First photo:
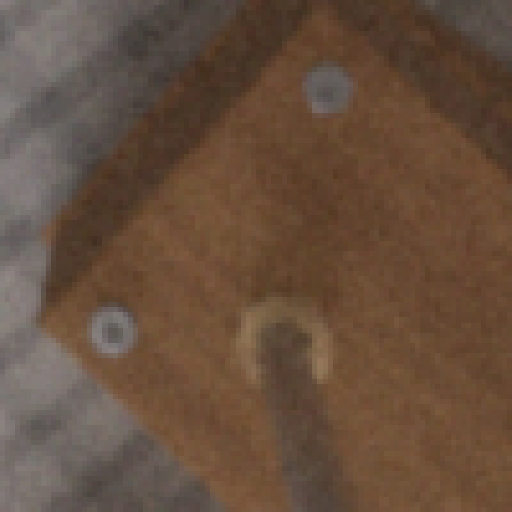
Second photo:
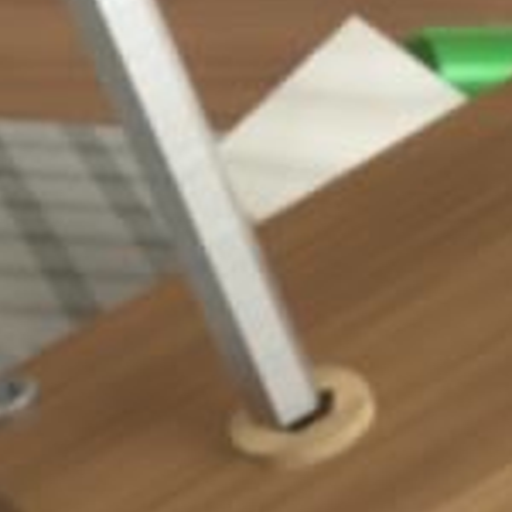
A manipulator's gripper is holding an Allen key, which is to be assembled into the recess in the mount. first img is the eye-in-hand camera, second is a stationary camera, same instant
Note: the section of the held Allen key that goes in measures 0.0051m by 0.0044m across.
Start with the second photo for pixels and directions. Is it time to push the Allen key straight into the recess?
No. Swing the Allen key's tail end 2° right and 7° closer to the camera, pivoting on its tip. Shift the Allen key 1 mm right. Then push it straight in.
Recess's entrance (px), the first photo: (285, 346)
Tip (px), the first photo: (278, 344)
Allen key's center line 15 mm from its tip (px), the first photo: (298, 416)
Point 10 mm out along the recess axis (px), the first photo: (288, 404)
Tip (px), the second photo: (287, 411)
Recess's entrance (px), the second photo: (298, 409)
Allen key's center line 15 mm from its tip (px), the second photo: (203, 215)
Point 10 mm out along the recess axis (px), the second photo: (251, 286)
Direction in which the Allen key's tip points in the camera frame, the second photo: [0.44, 0.80, 0.40]
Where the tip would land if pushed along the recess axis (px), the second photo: (289, 416)
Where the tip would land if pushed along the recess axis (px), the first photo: (278, 342)
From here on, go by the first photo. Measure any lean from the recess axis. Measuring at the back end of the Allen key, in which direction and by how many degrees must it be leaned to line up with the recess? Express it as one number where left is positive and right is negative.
+5°
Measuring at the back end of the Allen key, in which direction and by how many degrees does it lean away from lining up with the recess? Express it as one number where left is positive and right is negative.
-5°
